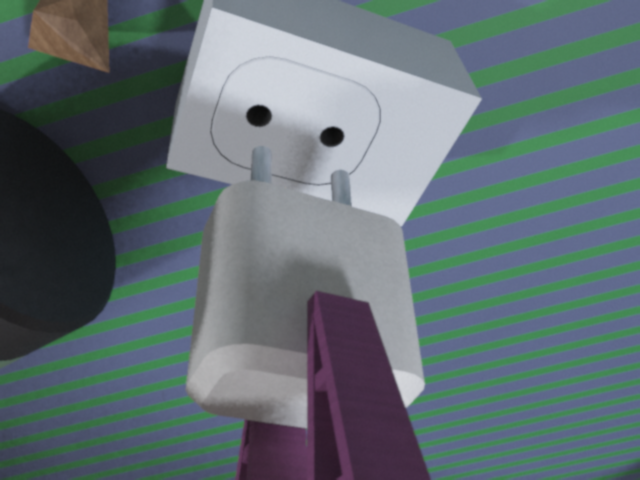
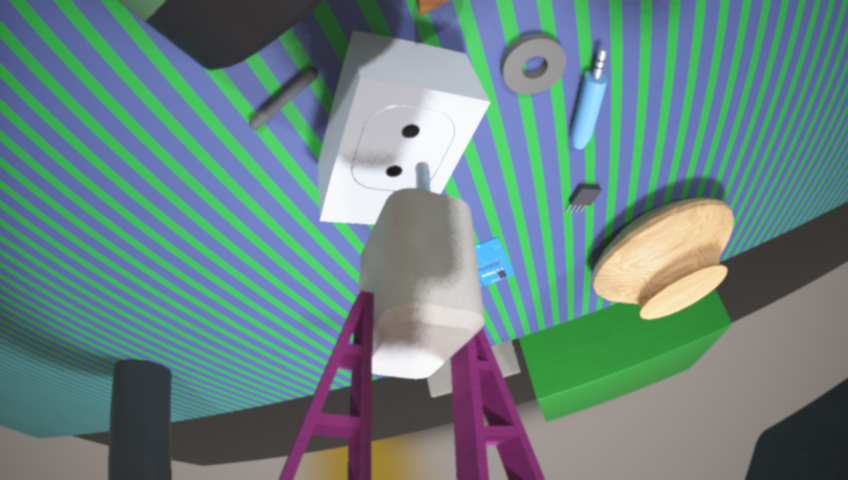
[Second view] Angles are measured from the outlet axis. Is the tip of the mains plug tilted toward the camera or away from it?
away

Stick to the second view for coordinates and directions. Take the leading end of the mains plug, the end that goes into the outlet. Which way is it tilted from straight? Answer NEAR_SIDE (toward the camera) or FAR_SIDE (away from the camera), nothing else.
FAR_SIDE

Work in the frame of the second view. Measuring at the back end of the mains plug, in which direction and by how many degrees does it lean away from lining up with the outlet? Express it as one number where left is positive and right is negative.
+8°

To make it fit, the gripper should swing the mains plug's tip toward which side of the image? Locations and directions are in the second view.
Left

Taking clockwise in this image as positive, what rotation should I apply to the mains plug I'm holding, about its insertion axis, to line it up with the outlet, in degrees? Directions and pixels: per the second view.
-2°

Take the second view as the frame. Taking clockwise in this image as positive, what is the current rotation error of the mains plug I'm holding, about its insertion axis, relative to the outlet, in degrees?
+2°

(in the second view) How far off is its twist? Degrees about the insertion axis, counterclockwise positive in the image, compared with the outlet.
-2
